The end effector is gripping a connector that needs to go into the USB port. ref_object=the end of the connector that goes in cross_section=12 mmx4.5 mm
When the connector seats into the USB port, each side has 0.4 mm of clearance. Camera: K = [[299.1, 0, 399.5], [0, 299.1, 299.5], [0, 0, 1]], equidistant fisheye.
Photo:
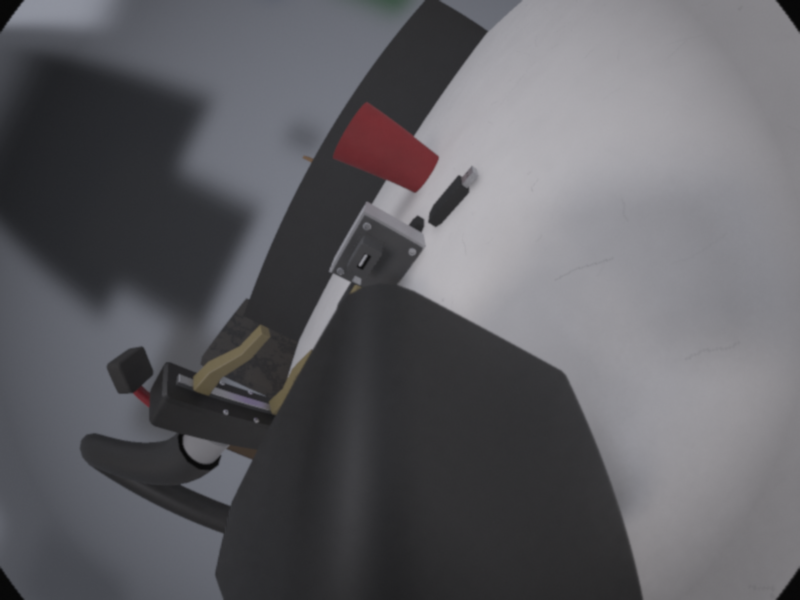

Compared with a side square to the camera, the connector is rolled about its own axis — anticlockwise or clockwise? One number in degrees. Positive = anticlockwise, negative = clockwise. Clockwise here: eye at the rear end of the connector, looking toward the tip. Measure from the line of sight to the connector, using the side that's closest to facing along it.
-16

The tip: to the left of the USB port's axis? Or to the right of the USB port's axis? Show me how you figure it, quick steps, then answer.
Tip at (353, 284), USB port at (363, 261)
Gap along the axis ≈ 29.7 mm
Pushed straight in, it lands at (359, 261)
Its miss has a component of 4.4 px to the left
Scale that way ≈ 1.46 px/mm
Offset = 4.4 / 1.46 = 3.0 mm
Answer: Left
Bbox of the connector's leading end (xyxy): [346, 275, 361, 293]
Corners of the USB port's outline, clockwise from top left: (364, 252), (371, 256), (362, 270), (356, 266)
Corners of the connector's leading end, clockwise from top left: (355, 275), (361, 278), (352, 293), (346, 290)
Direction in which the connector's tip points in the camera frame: [0.00, -0.58, 0.82]
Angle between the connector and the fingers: 0°
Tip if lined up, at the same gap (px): (358, 284)
